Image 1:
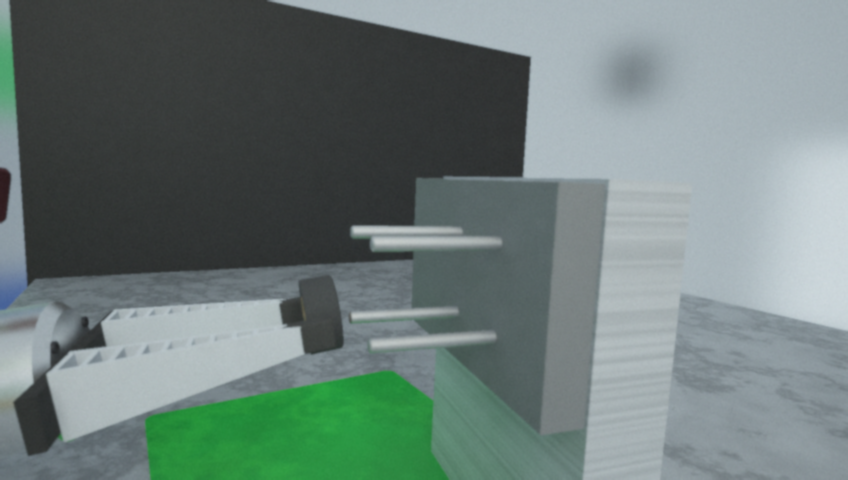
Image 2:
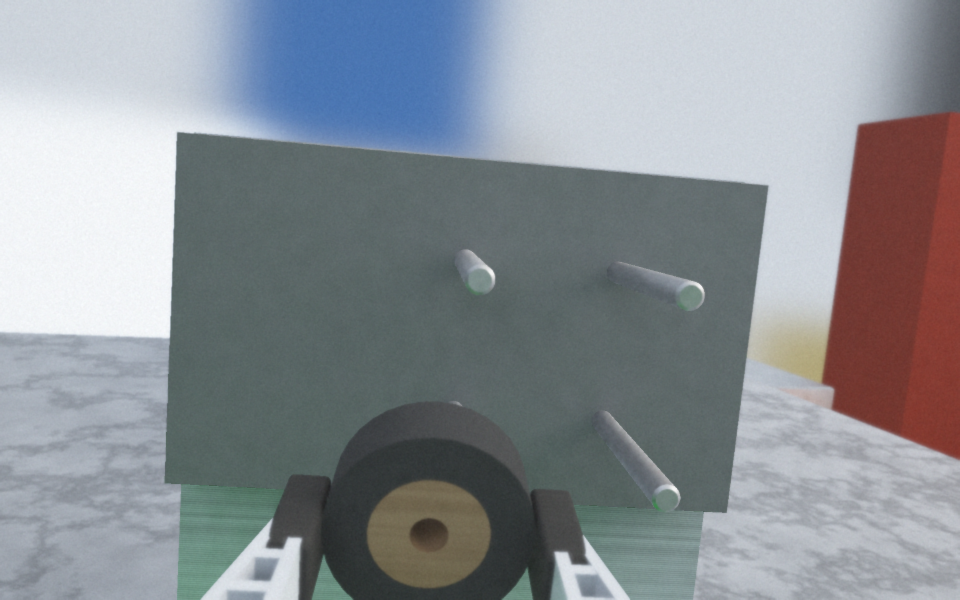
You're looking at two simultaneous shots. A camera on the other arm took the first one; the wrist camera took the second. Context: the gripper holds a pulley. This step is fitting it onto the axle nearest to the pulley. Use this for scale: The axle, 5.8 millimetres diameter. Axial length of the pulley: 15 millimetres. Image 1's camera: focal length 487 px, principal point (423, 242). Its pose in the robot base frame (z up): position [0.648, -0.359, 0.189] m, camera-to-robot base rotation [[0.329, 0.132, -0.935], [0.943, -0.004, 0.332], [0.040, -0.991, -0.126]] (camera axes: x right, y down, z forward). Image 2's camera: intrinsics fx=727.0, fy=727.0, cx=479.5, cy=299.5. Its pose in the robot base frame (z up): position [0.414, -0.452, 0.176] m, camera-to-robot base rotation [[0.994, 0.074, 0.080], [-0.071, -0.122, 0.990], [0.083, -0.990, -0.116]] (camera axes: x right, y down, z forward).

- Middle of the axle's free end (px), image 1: (349, 317)
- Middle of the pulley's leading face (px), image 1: (336, 311)
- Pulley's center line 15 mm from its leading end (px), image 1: (304, 317)
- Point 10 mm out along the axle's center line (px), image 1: (328, 318)
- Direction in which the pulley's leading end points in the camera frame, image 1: [0.94, -0.15, 0.30]
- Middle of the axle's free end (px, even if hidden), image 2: (462, 488)
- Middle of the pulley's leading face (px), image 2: (430, 488)
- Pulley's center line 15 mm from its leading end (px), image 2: (429, 534)
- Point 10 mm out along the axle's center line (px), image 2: (465, 509)
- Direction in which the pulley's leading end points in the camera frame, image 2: [-0.04, -0.27, 0.96]
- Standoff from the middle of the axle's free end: 5 mm
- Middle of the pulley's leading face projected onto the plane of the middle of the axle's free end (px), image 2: (430, 478)
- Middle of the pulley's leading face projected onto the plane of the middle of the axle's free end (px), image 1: (347, 310)

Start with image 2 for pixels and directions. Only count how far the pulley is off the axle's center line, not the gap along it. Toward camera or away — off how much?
3 mm toward the camera.

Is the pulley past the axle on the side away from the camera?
No

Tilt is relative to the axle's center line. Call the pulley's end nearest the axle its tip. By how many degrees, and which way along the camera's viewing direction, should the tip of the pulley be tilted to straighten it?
9° away from the camera

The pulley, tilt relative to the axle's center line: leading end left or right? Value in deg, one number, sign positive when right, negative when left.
2

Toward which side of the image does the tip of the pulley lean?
Right

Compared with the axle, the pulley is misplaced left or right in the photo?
Left

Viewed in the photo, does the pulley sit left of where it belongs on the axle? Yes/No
Yes

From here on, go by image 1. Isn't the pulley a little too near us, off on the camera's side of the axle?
No
